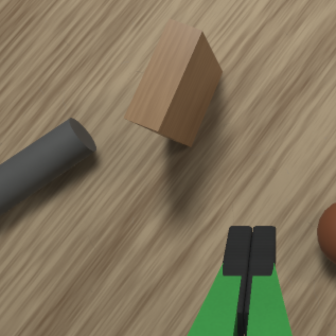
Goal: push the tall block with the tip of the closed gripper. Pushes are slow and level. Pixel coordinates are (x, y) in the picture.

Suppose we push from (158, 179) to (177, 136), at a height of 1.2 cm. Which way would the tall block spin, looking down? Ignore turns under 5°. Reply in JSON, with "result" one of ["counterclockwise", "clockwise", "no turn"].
{"result": "no turn"}
